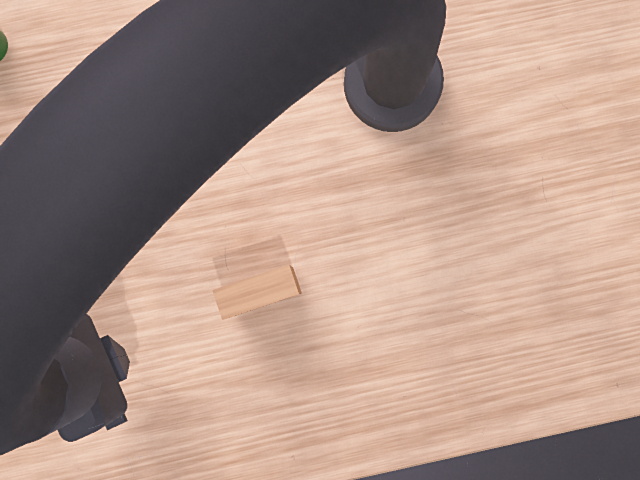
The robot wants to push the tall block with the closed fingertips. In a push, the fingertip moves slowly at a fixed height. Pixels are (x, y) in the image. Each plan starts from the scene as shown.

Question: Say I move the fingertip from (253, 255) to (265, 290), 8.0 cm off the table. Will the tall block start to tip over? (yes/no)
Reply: yes

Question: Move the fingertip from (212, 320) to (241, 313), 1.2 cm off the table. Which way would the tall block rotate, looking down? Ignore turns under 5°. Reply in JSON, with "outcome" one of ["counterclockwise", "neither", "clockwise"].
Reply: {"outcome": "counterclockwise"}
